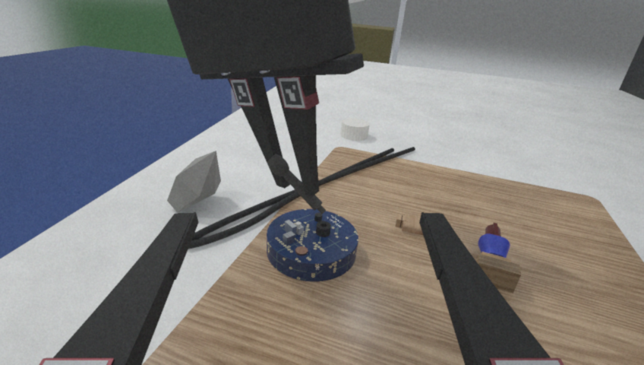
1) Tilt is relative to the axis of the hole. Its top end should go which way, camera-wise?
Toward the camera.
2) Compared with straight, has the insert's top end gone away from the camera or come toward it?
Away
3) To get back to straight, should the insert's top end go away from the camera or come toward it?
Toward
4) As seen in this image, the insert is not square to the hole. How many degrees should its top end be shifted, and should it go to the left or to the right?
48 degrees, to the right
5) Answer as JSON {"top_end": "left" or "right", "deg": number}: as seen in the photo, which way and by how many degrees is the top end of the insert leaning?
{"top_end": "left", "deg": 48}
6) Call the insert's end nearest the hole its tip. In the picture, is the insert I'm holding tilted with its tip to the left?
No
